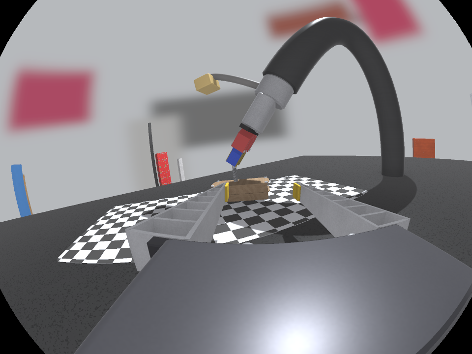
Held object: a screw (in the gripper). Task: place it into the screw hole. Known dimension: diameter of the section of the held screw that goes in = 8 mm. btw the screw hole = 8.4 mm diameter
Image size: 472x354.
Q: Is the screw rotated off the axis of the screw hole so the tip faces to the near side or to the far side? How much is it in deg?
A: Hard to tell from this view: somewhere between 14° to the near side and 40° to the far side. A closer look or another angle would help.
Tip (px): (235, 181)
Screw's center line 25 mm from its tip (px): (234, 167)
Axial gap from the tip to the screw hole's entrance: 0.27 cm
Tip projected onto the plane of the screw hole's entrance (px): (236, 182)
